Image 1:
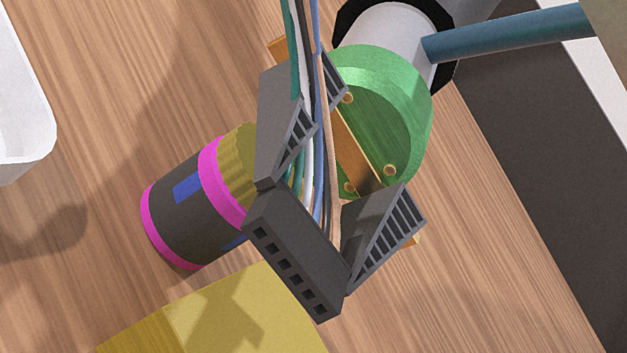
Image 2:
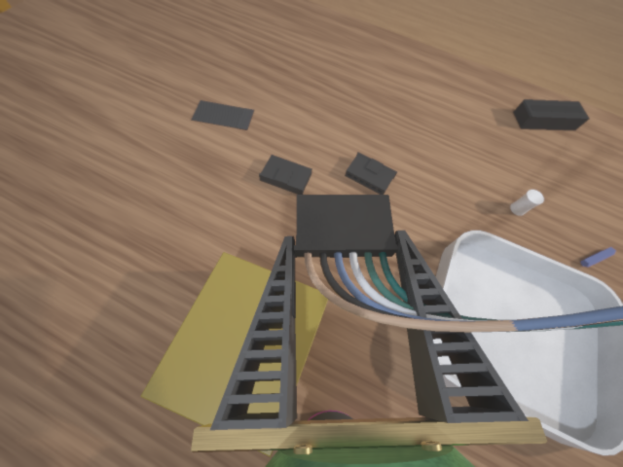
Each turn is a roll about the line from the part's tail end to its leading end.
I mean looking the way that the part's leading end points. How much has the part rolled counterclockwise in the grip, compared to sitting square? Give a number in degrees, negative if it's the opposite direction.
-5

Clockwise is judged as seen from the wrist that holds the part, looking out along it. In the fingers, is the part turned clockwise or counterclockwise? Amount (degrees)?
Clockwise, 5°

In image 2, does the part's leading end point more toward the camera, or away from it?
Away

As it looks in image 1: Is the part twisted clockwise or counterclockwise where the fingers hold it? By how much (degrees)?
Counterclockwise, 5°

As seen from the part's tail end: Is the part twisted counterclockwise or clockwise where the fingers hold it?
Clockwise
